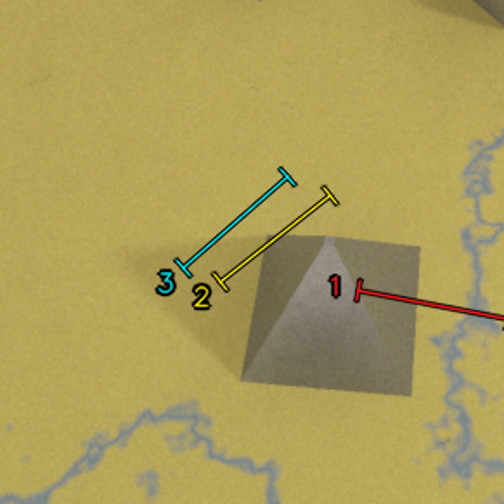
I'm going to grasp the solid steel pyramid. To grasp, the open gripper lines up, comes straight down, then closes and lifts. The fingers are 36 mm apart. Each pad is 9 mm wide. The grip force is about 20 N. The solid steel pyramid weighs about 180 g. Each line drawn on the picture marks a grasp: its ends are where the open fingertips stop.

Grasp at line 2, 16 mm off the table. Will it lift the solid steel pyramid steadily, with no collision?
No
